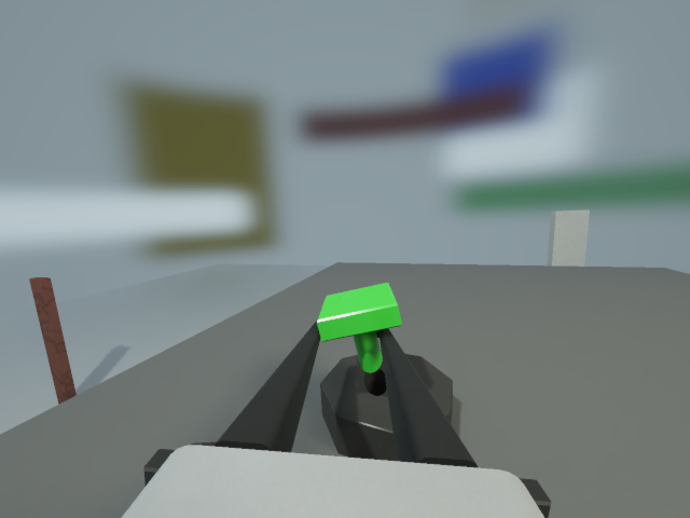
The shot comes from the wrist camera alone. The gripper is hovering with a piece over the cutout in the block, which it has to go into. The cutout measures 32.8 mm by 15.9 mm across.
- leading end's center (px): (371, 359)
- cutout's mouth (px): (375, 380)
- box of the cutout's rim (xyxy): [363, 367, 387, 395]
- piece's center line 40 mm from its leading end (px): (356, 300)
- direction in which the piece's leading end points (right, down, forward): [0.23, 0.96, 0.16]
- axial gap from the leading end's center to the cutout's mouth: 21.7 mm
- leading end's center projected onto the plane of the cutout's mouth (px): (372, 390)
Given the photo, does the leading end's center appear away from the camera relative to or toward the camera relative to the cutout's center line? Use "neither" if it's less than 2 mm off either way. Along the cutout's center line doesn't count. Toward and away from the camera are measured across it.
toward
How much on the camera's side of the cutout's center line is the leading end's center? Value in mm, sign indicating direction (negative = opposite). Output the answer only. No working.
11.4
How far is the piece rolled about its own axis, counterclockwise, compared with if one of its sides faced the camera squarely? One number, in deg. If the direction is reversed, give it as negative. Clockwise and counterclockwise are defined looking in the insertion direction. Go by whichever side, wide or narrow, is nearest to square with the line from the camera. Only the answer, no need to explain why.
-4
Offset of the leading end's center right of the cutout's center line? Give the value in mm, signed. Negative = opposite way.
-2.6
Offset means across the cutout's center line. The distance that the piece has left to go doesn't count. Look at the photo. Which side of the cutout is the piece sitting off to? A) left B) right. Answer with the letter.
A
